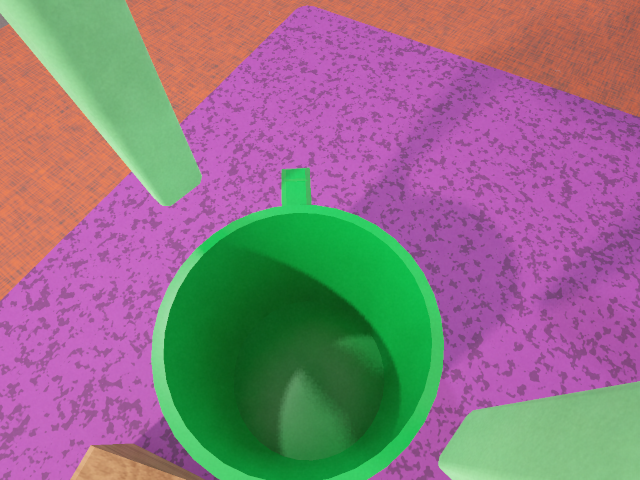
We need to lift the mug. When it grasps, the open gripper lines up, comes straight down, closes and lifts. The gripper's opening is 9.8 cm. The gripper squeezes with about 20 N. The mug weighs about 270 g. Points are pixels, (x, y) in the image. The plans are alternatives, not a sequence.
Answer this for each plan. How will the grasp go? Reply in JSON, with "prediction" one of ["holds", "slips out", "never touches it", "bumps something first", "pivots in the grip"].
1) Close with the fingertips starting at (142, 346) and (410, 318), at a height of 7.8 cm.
{"prediction": "bumps something first"}
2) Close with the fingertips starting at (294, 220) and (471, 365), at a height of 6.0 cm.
{"prediction": "bumps something first"}
